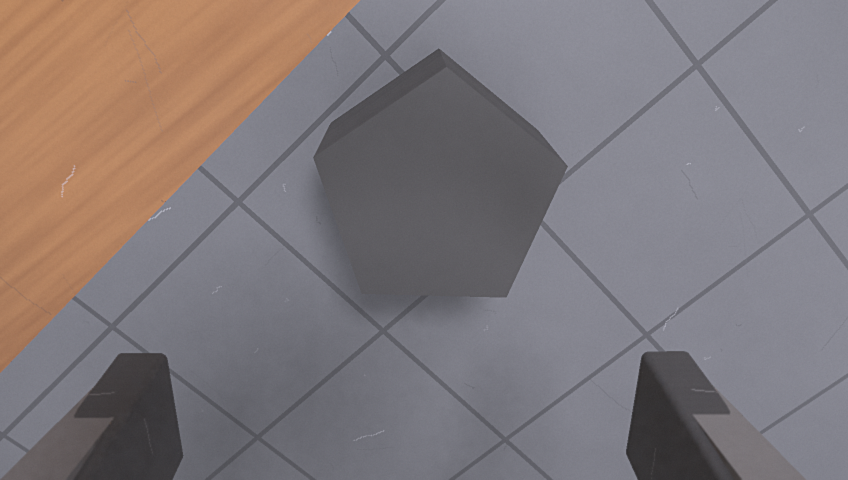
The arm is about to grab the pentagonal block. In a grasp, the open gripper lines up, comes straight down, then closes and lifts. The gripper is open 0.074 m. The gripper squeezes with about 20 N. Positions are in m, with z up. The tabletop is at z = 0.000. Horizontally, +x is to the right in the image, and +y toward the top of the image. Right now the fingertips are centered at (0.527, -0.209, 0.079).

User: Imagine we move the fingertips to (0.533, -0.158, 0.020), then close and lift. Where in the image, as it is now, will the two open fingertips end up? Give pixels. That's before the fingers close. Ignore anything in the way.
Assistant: (261, 39) and (603, 42)

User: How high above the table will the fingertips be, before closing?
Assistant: 0.020 m

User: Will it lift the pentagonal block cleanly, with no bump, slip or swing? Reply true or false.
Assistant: false
